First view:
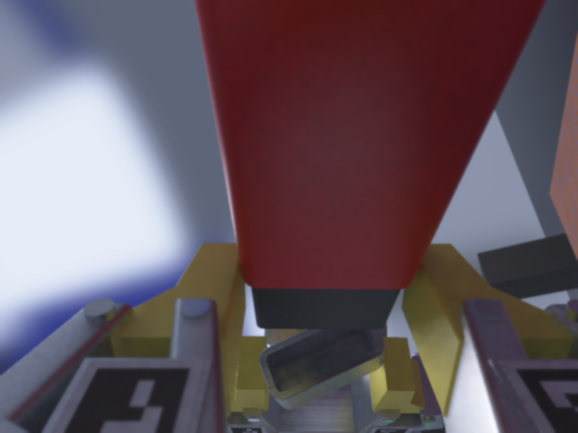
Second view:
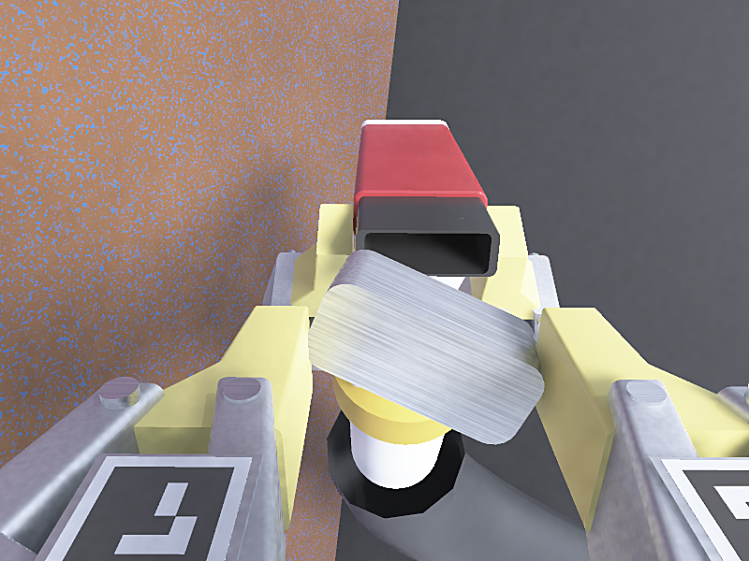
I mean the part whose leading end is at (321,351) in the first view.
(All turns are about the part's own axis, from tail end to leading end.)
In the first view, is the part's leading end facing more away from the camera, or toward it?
toward
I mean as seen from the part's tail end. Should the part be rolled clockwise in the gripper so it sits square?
no
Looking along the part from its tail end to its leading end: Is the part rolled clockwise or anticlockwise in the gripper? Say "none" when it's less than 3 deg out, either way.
clockwise
